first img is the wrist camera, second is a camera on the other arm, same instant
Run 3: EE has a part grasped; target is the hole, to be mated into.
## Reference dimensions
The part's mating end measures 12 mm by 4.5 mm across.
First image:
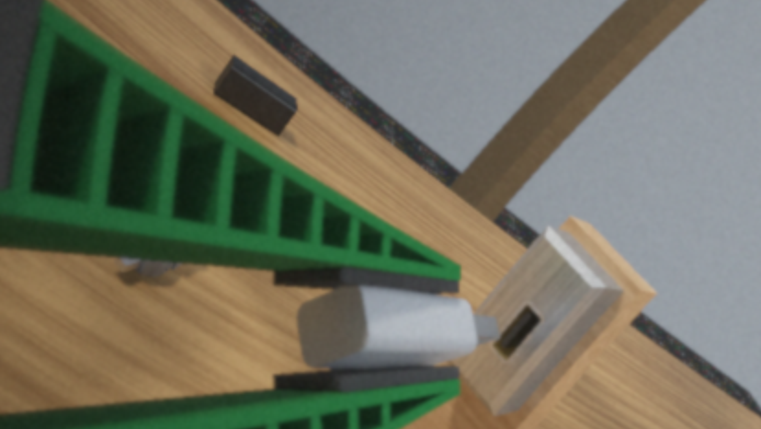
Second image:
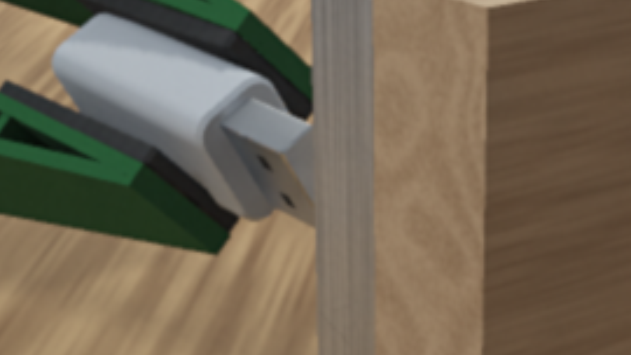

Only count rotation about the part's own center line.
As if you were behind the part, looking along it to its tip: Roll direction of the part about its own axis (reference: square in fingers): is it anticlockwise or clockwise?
Anticlockwise
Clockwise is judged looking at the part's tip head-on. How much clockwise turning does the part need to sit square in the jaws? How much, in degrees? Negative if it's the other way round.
-15
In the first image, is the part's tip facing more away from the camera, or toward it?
Away
